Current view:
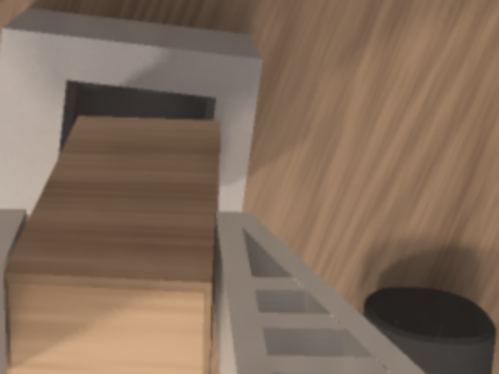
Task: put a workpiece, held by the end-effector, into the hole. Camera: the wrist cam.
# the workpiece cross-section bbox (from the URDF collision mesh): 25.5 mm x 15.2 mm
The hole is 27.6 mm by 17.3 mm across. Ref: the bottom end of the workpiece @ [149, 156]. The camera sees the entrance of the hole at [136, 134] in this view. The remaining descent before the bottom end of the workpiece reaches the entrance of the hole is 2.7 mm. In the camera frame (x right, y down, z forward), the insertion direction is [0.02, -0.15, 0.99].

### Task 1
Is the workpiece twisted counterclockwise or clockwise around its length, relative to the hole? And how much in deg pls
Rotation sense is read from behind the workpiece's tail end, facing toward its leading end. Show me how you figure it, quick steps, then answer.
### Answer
Across its leading end, its midline runs from [84, 153] to [215, 158]
Matched to the hole, that would run from [85, 147] to [214, 165]
So it's rolled about 6° counterclockwise
Answer: counterclockwise, 6°

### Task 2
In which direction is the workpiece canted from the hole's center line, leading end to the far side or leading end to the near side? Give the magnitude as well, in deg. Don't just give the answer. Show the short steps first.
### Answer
Leading end at [149, 156]
50 mm back along its center line: [114, 303]
If it were straight, that would be at [139, 265]
The difference has a component of 42.3 px to the far side
At about 7.31 px/mm, that's 42.3 / 7.31 = 5.8 mm
Its tail end leans asin(5.8 / 50) = 7° that way, so its leading end points to the near side
Answer: near side, 7°

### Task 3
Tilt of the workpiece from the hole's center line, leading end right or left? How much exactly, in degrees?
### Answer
right, 3°

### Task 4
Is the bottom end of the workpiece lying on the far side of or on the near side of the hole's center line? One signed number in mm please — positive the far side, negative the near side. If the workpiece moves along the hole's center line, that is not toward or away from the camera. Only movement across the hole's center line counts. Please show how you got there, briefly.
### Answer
Leading end at [149, 156], hole at [136, 134]
Gap along the axis ≈ 2.7 mm
Pushed straight in, it lands at [149, 152]
Its miss has a component of 15.8 px to the far side
Scale that way ≈ 5.26 px/mm
Offset = 15.8 / 5.26 = 3.0 mm
Answer: 3.0
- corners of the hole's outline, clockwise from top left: [66, 79], [216, 97], [204, 188], [56, 170]
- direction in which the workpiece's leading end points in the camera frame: [0.09, -0.25, 0.96]
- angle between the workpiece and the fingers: 6°
